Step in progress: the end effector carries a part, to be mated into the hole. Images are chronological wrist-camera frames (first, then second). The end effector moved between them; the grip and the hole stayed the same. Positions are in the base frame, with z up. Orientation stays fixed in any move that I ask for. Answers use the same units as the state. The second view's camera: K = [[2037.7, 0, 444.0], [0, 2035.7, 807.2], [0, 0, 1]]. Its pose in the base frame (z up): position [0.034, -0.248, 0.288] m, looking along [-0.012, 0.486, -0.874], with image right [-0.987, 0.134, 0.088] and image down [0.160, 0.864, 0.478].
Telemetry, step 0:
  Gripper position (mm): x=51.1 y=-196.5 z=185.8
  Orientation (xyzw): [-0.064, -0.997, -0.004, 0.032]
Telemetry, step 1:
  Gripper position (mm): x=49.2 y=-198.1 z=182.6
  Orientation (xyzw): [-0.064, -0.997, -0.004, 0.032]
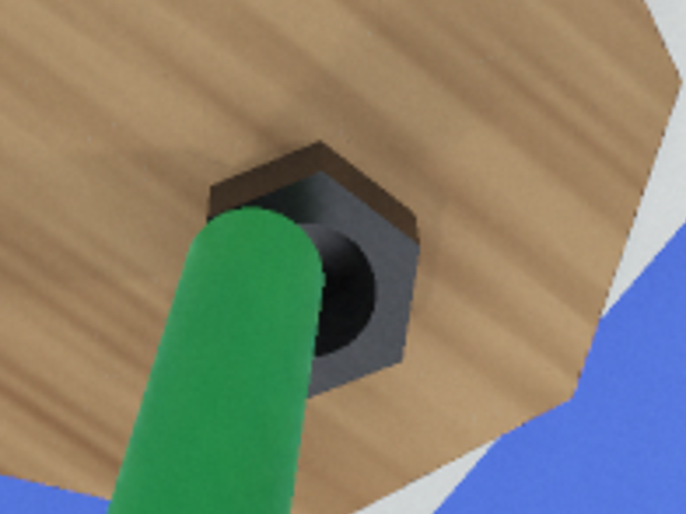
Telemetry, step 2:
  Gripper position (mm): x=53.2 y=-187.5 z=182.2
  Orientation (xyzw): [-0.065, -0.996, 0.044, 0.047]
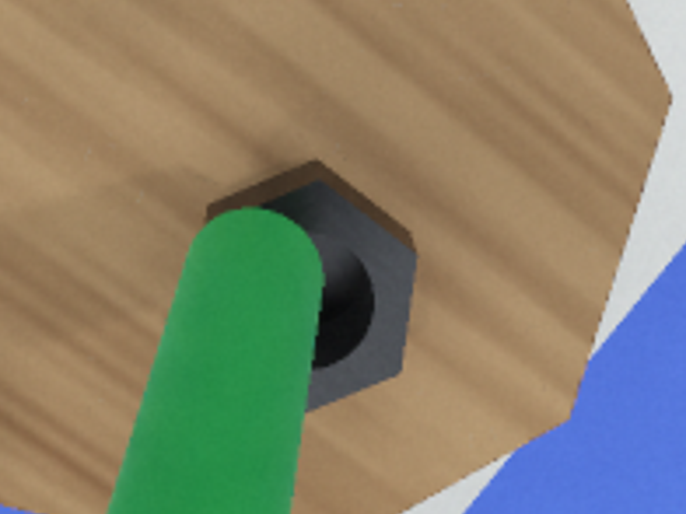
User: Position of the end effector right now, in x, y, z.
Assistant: x=53.2 y=-187.5 z=182.2
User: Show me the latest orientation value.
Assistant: [-0.065, -0.996, 0.044, 0.047]
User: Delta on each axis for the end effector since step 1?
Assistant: x=4.0 y=10.6 z=-0.4
